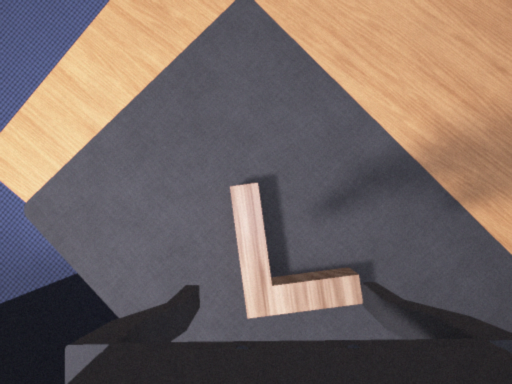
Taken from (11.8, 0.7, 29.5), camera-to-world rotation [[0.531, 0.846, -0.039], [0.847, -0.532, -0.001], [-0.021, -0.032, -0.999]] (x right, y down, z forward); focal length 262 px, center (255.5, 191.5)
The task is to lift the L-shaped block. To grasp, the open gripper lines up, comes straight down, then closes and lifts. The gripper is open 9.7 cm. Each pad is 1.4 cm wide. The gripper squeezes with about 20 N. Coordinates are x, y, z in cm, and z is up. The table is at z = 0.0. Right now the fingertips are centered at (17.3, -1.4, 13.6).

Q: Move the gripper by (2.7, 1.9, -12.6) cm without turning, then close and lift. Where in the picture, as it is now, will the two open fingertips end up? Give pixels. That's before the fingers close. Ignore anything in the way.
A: (255, 265) and (346, 264)

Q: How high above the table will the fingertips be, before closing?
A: 0.9 cm

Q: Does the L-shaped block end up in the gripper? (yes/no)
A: no

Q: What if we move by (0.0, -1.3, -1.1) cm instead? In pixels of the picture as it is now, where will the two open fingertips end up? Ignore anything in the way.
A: (186, 301) and (338, 299)

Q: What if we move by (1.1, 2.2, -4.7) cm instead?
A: (245, 271) and (370, 269)

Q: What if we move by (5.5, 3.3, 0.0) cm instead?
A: (295, 346) and (461, 344)

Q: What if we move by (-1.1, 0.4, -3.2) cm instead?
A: (207, 264) and (342, 262)

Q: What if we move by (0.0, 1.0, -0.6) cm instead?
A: (215, 284) and (372, 282)

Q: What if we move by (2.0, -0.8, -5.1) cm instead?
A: (219, 299) and (343, 298)

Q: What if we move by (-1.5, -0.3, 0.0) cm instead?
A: (182, 277) and (344, 275)

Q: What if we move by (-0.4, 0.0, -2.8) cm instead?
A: (206, 277) and (343, 274)
